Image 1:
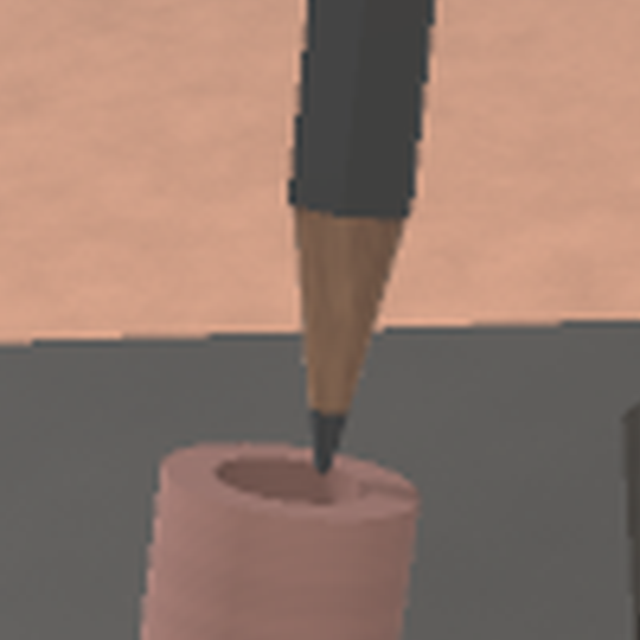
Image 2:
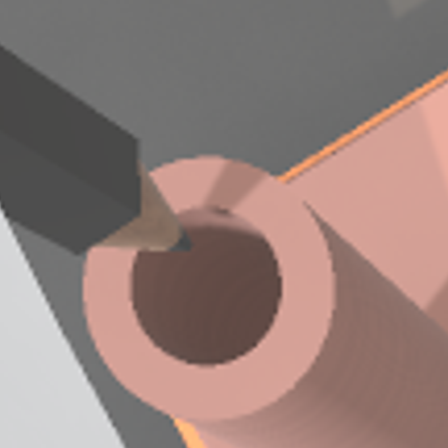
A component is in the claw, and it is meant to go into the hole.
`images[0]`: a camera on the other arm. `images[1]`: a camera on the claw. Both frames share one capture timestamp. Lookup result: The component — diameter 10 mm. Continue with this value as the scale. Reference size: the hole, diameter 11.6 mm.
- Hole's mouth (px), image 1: (291, 480)
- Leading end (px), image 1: (322, 473)
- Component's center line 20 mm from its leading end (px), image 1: (350, 209)
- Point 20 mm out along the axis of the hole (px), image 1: (326, 216)
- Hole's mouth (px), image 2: (204, 285)
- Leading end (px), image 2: (186, 244)
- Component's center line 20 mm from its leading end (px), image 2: (80, 181)
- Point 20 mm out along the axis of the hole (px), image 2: (111, 221)
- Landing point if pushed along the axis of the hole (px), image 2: (186, 245)
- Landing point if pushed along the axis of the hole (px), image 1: (322, 475)
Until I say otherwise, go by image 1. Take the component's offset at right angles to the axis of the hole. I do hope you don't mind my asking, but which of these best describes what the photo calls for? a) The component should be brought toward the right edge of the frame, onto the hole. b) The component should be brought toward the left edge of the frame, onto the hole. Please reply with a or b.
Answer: b
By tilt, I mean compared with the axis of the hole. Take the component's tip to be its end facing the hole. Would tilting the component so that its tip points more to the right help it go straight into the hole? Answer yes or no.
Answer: no
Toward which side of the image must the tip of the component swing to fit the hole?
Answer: Left
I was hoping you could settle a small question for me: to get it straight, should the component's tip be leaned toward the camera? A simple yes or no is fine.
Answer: No
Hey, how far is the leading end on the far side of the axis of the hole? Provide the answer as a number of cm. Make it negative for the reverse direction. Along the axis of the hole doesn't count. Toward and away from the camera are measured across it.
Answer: 0.24
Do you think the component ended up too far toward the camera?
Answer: No
